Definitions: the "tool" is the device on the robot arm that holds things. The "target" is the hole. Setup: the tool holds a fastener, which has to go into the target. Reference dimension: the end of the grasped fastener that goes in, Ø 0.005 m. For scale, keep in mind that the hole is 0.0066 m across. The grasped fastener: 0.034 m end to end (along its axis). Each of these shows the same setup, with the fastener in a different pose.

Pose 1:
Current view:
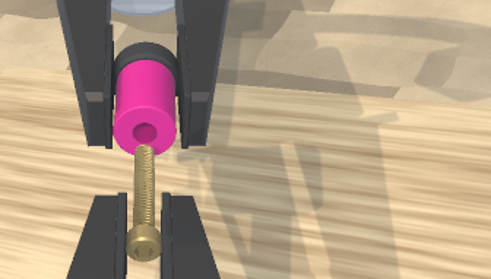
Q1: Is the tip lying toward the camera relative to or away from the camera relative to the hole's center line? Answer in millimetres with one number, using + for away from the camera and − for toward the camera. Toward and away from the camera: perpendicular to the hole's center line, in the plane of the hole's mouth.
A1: -2.2

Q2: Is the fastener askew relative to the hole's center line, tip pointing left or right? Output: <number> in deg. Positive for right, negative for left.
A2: 0

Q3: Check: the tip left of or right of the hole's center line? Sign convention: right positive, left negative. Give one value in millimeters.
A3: 0.0

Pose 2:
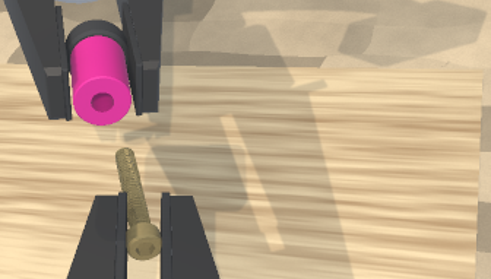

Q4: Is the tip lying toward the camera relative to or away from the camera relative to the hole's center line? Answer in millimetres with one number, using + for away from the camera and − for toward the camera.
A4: -4.0

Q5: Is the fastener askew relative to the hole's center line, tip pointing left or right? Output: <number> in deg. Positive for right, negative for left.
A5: -3

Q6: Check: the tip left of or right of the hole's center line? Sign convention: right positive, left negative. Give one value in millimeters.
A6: 4.0

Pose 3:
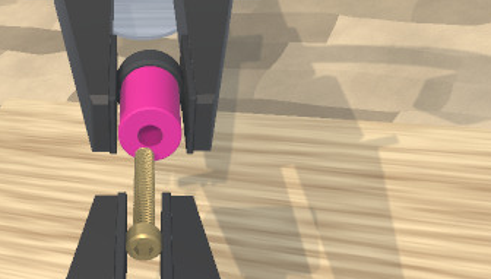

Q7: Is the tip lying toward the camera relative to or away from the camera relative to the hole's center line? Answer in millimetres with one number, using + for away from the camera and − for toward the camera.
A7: -0.2

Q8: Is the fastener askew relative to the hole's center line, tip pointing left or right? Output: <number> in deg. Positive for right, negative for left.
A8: 0

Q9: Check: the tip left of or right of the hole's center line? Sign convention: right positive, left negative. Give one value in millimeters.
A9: -1.4

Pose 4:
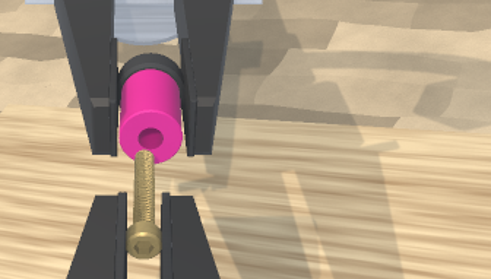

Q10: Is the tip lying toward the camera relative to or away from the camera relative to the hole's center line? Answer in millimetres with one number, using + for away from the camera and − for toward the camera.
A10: 0.5

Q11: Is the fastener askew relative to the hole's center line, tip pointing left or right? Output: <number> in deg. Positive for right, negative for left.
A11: 0

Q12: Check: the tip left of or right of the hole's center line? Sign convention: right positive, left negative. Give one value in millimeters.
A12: -1.6

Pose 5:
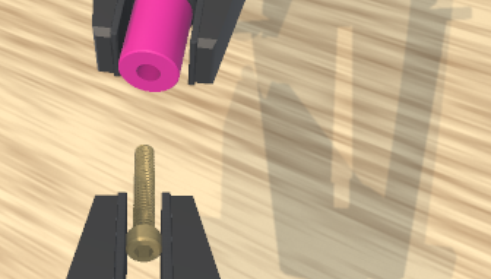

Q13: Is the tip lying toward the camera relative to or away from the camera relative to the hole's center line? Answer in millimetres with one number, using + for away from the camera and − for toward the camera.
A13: -0.7

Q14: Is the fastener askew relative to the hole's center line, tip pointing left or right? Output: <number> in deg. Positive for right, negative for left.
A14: -7

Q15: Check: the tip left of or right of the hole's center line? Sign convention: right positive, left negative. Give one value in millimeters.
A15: 3.6

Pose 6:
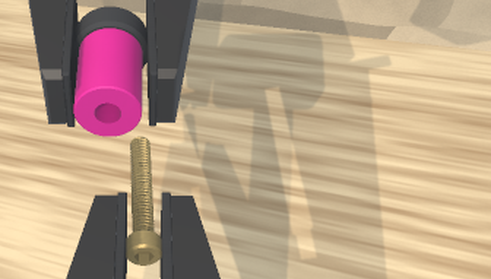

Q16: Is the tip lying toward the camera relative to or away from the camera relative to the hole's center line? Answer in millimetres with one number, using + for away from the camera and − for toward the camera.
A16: 5.5

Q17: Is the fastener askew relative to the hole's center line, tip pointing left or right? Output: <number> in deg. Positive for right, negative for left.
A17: -2

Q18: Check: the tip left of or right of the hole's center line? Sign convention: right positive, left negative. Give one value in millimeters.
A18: 8.1

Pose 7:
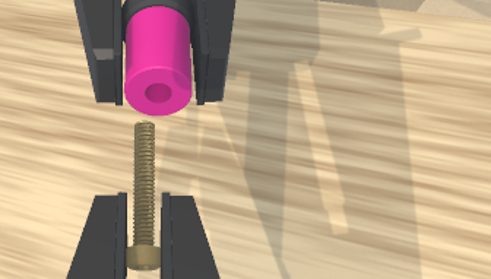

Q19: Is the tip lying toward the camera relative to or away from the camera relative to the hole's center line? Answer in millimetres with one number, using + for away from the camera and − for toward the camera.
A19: -0.2

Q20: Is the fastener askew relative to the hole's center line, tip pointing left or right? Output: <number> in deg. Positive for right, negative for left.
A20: 0

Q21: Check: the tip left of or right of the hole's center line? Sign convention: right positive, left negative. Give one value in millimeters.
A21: -3.3

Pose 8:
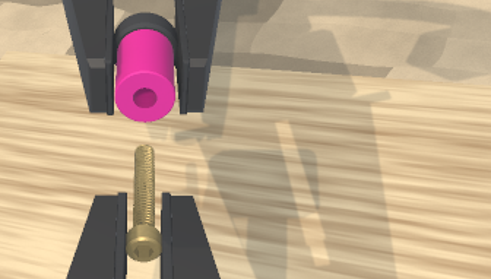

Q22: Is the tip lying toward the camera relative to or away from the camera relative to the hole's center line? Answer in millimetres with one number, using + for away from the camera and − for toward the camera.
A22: 0.0

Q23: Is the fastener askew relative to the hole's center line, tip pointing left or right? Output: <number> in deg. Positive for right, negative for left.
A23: 0

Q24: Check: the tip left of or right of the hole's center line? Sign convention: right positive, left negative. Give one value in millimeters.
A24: 0.0
